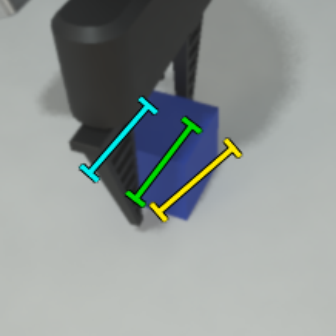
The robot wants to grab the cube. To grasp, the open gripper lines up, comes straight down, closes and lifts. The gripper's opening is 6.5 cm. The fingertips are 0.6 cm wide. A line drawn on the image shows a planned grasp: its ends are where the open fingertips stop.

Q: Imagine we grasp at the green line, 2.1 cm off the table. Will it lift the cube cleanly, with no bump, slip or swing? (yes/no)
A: yes
